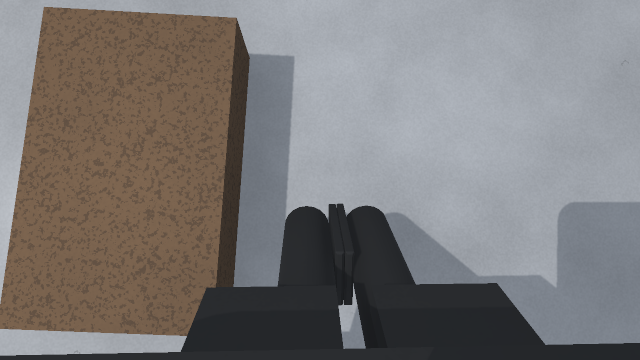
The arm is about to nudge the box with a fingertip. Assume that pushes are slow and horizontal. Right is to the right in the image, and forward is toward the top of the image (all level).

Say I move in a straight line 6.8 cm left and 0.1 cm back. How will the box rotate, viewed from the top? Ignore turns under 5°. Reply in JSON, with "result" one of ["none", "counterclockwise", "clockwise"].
{"result": "clockwise"}
